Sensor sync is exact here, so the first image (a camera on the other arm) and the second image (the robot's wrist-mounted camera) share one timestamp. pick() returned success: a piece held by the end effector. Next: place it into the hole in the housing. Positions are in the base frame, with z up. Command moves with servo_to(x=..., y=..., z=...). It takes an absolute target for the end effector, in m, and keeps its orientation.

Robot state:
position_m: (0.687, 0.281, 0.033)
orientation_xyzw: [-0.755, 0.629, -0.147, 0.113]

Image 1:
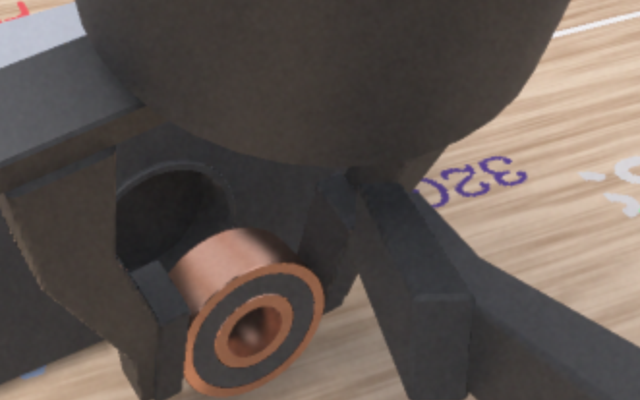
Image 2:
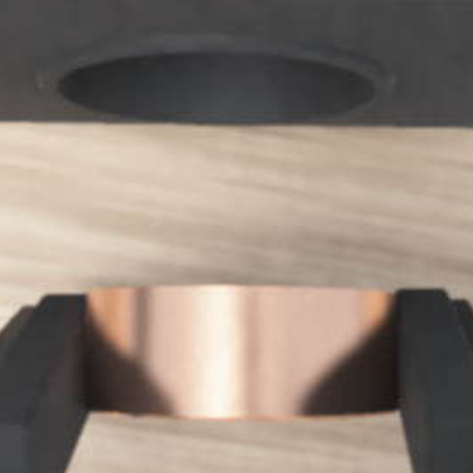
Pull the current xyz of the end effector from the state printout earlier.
(0.687, 0.281, 0.033)

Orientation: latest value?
[-0.755, 0.629, -0.147, 0.113]
